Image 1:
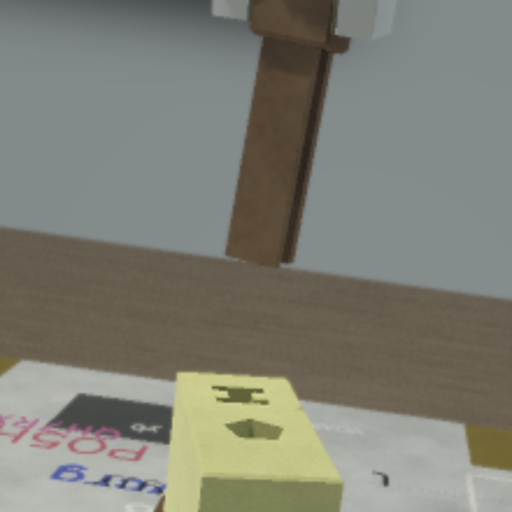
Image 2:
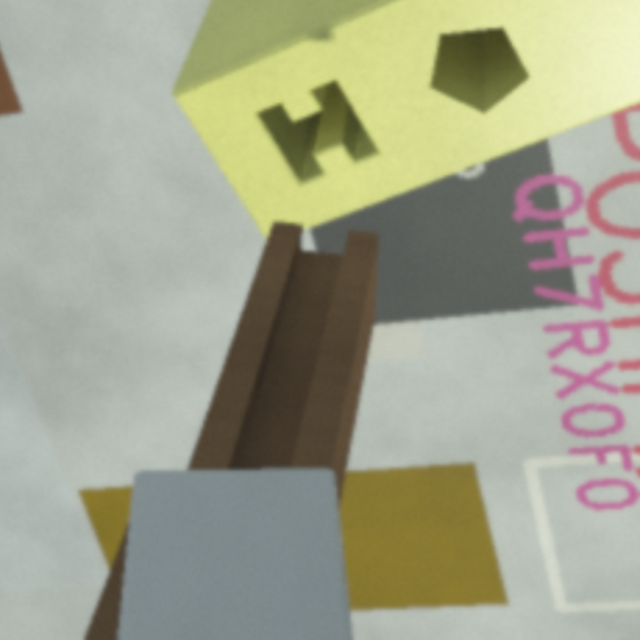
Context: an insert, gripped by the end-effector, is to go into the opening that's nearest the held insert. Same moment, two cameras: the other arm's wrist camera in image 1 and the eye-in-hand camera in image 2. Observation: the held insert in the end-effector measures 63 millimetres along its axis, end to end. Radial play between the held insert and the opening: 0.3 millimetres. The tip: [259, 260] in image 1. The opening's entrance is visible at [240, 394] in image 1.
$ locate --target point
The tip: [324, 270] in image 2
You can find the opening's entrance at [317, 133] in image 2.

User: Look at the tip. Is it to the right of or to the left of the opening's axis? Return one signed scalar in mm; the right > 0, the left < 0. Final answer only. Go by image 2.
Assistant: 4

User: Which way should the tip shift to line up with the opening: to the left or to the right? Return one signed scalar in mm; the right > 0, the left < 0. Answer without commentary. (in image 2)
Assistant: -4

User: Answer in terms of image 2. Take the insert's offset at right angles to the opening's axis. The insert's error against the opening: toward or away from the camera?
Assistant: Toward

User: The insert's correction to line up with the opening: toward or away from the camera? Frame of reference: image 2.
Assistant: Away

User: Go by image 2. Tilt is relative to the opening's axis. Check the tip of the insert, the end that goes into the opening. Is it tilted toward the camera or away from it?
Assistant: Away from it

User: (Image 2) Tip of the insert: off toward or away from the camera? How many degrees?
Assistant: Away, 2.8°

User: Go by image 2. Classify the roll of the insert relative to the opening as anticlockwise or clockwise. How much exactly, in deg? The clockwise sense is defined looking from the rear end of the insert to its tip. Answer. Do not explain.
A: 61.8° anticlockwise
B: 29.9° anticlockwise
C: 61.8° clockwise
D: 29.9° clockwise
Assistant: D

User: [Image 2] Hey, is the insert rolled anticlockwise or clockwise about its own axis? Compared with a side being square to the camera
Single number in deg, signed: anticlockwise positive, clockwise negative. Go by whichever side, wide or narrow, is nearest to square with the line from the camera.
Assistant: 10.7

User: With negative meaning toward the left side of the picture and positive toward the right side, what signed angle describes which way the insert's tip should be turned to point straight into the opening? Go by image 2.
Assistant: -2.8°

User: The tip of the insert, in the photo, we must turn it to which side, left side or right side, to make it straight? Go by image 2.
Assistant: left
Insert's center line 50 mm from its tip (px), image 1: [305, 11]
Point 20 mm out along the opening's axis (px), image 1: [250, 305]
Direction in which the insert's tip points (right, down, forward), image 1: [-0.20, 0.95, 0.24]
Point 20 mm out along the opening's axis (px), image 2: [297, 224]
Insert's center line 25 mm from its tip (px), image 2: [282, 430]
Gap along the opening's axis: 31 mm
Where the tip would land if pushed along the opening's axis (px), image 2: [351, 120]
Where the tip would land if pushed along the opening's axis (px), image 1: [243, 401]
